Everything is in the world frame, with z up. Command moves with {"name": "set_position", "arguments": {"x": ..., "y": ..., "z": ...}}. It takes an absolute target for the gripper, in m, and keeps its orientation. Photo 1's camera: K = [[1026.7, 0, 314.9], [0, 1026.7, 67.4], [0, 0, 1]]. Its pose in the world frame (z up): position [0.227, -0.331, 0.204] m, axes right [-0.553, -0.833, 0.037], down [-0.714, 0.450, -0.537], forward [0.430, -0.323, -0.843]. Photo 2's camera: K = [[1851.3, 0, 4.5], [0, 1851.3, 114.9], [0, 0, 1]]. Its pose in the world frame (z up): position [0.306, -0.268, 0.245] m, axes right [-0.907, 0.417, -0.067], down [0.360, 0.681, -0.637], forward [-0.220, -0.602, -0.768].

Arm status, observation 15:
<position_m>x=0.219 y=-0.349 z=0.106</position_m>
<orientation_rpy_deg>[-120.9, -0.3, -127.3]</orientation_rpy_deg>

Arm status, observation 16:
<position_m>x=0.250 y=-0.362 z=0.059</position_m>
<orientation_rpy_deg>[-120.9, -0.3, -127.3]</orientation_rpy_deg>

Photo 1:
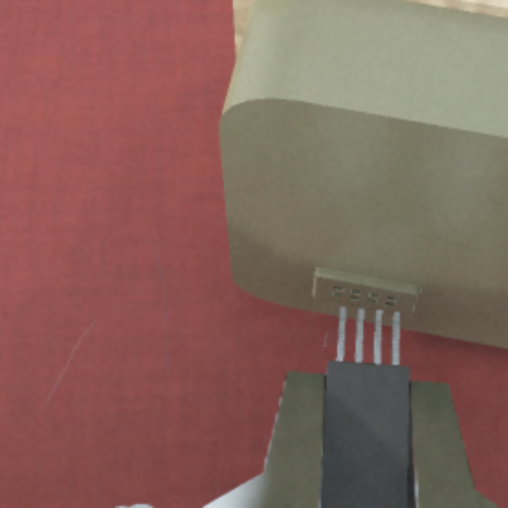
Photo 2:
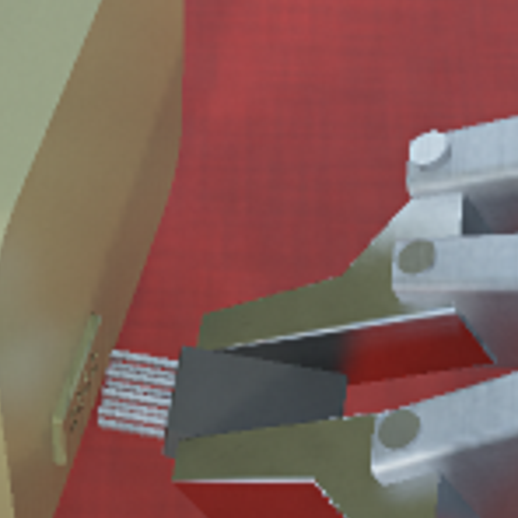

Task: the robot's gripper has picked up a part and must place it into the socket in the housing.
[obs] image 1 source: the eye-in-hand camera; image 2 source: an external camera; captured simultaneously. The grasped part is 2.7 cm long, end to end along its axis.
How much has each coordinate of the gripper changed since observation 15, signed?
x=0.031 y=-0.013 z=-0.047
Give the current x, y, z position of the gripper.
x=0.250 y=-0.362 z=0.059
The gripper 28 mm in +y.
{"name": "set_position", "arguments": {"x": 0.250, "y": -0.334, "z": 0.059}}
